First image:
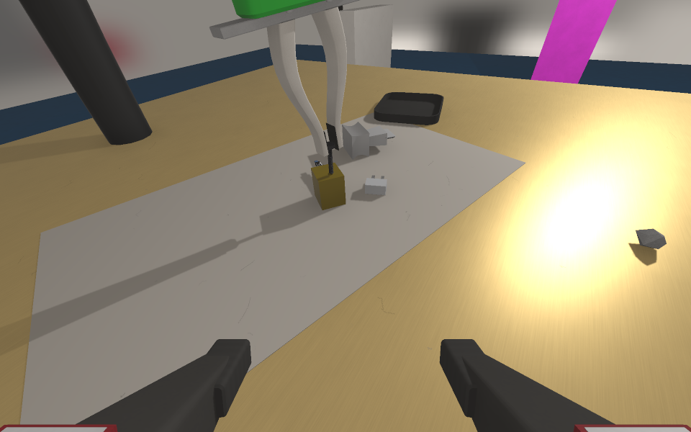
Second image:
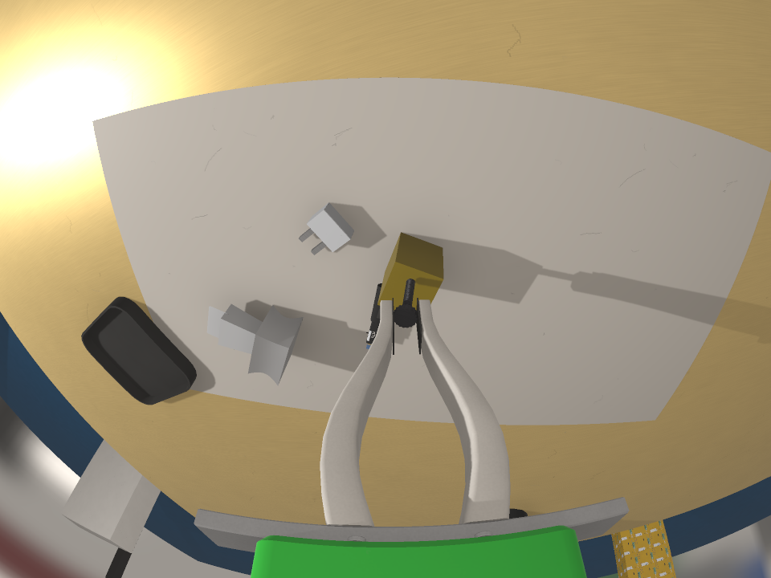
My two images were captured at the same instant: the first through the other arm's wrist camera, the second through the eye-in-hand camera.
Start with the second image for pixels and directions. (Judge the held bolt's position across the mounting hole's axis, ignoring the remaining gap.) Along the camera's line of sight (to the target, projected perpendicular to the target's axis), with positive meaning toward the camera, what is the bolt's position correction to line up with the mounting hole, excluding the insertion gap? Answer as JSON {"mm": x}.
{"mm": -2.6}

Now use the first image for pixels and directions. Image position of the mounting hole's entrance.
(330, 174)

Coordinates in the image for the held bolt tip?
(331, 172)

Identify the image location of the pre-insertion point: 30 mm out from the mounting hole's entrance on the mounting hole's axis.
(327, 148)

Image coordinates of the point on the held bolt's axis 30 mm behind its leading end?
(329, 146)

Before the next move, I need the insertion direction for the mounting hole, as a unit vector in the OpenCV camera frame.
[0.05, 0.76, 0.64]

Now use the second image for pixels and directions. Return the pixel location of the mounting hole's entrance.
(410, 283)

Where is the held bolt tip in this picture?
(410, 282)

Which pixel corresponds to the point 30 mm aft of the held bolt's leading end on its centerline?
(405, 314)

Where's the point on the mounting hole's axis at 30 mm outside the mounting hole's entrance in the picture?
(407, 315)

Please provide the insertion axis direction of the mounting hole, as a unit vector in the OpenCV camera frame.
[0.12, -0.55, 0.82]

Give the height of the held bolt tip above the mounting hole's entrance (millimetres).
2.8 mm

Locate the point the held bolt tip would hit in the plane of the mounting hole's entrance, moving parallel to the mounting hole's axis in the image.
(411, 279)

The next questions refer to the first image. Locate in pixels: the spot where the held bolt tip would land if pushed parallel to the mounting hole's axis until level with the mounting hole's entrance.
(331, 174)

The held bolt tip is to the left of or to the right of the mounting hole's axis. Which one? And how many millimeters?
right, 1.5 mm
